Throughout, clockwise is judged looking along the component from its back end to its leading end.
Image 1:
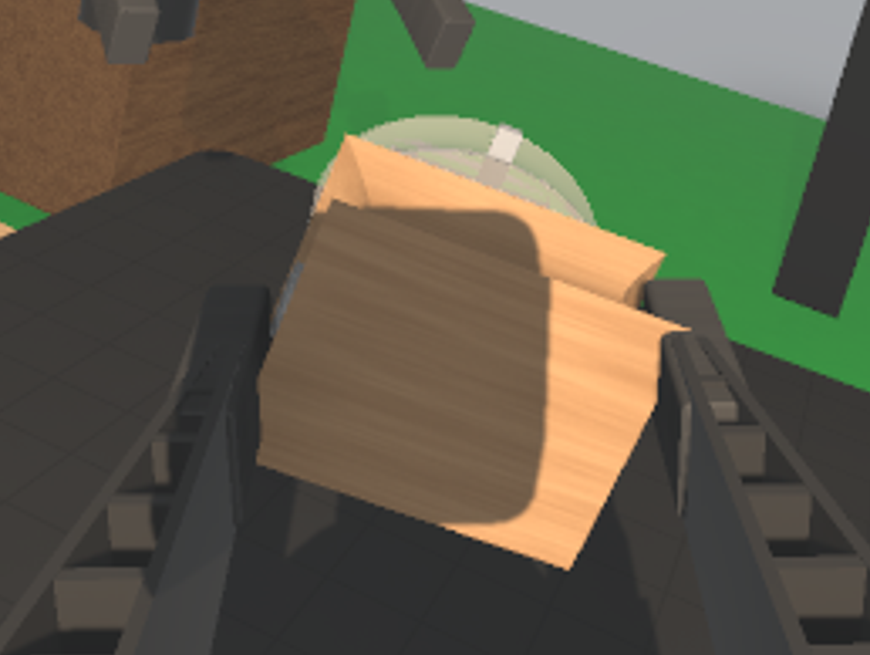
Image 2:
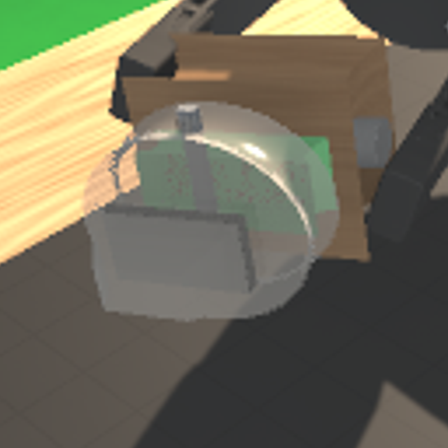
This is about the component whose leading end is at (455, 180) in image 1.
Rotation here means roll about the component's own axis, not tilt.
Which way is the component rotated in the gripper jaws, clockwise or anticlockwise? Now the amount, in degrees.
23° clockwise
